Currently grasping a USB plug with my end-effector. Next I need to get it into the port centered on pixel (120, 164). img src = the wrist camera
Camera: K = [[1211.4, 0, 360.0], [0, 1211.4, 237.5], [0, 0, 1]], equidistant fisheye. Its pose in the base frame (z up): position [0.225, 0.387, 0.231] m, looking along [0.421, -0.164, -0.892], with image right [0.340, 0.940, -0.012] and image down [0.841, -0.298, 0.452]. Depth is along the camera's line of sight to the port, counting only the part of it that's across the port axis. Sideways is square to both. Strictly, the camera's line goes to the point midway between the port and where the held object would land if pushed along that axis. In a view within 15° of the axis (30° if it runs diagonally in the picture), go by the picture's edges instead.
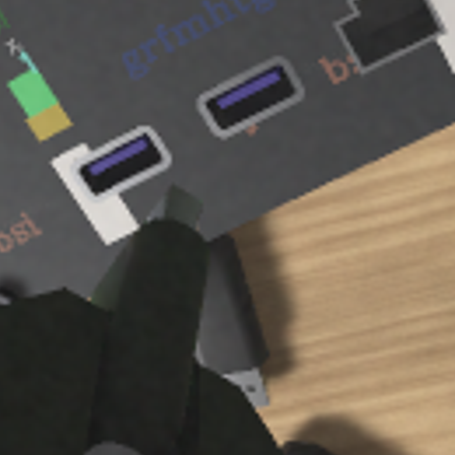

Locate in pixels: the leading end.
[162, 226]

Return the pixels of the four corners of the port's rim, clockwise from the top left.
[76, 168], [146, 131], [164, 160], [94, 196]

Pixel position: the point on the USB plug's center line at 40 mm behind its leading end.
[113, 431]

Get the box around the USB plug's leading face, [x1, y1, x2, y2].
[123, 182, 203, 269]

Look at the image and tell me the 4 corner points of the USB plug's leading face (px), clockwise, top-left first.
[172, 182], [203, 201], [153, 269], [123, 251]

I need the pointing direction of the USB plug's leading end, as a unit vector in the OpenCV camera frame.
[-0.02, -0.50, 0.86]

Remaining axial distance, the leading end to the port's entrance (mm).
28.6 mm

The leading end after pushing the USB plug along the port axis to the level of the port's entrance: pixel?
[194, 139]

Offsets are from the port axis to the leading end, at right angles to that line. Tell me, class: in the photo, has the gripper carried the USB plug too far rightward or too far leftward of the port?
It has carried it too far rightward.

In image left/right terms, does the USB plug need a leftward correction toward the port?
Yes

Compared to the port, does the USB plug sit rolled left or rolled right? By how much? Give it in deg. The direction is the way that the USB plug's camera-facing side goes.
left, 26°

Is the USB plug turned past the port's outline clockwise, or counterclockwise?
counterclockwise

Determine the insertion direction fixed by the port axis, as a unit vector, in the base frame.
[0.00, 0.00, -1.00]

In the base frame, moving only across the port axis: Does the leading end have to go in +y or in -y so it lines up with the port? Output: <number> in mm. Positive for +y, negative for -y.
-12.0

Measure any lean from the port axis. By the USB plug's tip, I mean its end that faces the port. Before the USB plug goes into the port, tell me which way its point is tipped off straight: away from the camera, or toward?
Toward

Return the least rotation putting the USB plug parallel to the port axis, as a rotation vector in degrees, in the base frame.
[1, -4, 0]

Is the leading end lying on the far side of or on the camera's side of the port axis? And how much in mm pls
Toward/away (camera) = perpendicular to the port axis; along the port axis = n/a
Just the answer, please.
camera's side, 8.4 mm

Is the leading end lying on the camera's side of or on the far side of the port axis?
camera's side

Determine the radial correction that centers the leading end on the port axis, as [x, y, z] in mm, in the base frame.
[-0.1, -12.0, 0.0]

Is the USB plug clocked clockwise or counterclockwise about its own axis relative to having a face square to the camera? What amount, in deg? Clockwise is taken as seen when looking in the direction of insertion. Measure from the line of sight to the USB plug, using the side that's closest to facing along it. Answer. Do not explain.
clockwise, 19°

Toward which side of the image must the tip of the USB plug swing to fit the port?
Right

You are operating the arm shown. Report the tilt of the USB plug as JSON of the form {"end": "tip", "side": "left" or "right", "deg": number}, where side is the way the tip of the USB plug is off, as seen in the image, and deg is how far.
{"end": "tip", "side": "left", "deg": 3}
